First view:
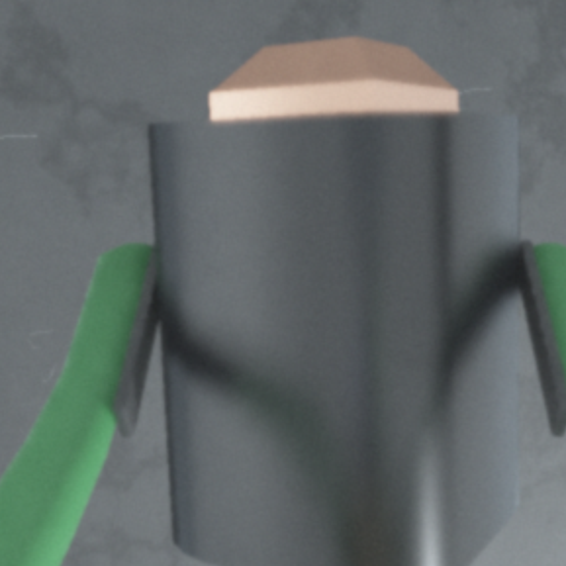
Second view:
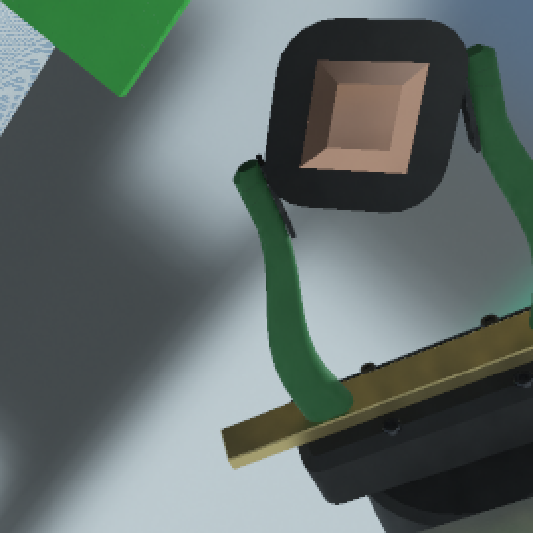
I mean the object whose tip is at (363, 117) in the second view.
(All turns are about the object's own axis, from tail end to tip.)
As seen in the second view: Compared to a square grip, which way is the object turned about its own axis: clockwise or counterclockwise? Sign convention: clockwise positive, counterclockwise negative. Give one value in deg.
31
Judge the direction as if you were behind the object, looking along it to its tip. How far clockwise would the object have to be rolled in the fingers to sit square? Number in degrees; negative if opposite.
31
